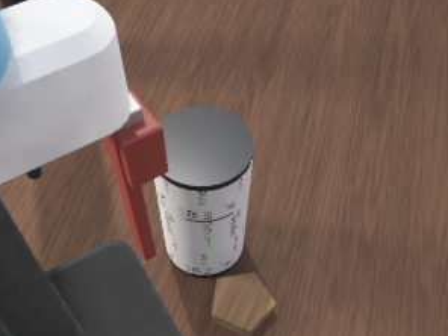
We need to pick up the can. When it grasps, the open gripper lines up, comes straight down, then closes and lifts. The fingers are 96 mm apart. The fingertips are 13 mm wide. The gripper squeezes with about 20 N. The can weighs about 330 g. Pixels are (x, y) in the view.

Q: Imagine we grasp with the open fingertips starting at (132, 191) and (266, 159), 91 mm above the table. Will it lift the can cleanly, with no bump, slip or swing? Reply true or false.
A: true
